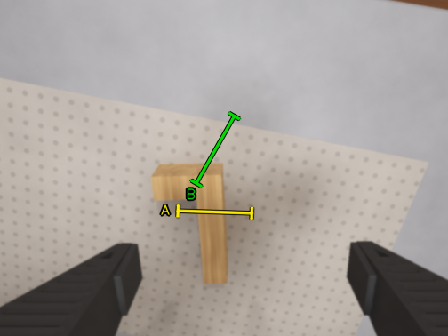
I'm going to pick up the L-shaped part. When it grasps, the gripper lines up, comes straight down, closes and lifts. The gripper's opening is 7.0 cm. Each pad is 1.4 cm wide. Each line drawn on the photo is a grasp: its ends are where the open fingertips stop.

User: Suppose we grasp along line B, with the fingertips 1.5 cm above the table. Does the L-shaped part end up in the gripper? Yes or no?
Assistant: No
